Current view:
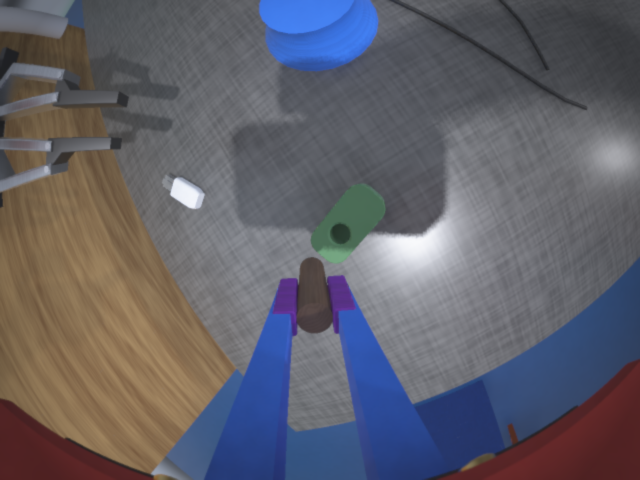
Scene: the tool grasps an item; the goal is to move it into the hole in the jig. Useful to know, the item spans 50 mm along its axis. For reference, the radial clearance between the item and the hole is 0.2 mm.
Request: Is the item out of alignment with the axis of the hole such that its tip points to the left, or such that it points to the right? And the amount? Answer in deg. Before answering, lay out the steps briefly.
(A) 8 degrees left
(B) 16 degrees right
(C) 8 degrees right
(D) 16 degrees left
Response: Tip at (311, 268)
50 mm back along its center line: (314, 318)
If it were straight, that would be at (275, 314)
The difference has a component of 38.1 px to the right
At about 2.7 px/mm, that's 38.1 / 2.7 = 14.1 mm
Its rear end leans asin(14.1 / 50) = 16° that way, so its tip points to the left
So: D
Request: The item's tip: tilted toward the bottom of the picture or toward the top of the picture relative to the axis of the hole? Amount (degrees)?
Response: 1 degree up
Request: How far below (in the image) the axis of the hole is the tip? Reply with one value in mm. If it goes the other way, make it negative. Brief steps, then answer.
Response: Tip at (311, 268), hole at (339, 234)
Gap along the axis ≈ 31.6 mm
Pushed straight in, it lands at (324, 252)
Its miss has a component of 18.8 px toward the bottom of the picture
Scale that way ≈ 1.53 px/mm
Offset = 18.8 / 1.53 = 12.3 mm
So: 12.3
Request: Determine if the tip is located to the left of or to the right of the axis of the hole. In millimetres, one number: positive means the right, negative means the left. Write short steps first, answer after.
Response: Tip at (311, 268), hole at (339, 234)
Gap along the axis ≈ 31.6 mm
Pushed straight in, it lands at (324, 252)
Its miss has a component of 14.8 px to the left
Scale that way ≈ 1.55 px/mm
Offset = 14.8 / 1.55 = 9.5 mm
So: -9.5
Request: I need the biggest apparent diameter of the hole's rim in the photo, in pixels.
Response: 21
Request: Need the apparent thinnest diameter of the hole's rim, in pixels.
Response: 20
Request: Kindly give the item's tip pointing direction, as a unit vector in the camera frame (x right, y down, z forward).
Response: [-0.05, -0.25, 0.97]
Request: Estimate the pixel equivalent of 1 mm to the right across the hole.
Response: 1.6
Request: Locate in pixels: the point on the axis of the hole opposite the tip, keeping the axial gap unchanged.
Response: (329, 247)
